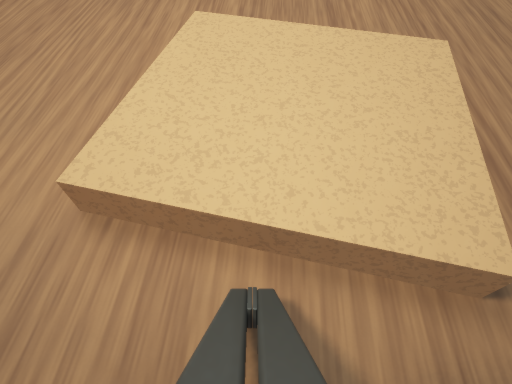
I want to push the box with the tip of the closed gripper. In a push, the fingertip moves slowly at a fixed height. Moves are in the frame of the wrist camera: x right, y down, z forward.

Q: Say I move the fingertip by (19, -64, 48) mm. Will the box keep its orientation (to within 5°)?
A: Yes

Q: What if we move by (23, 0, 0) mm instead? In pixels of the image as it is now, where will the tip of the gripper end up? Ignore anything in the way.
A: (307, 295)

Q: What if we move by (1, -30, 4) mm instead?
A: (254, 224)
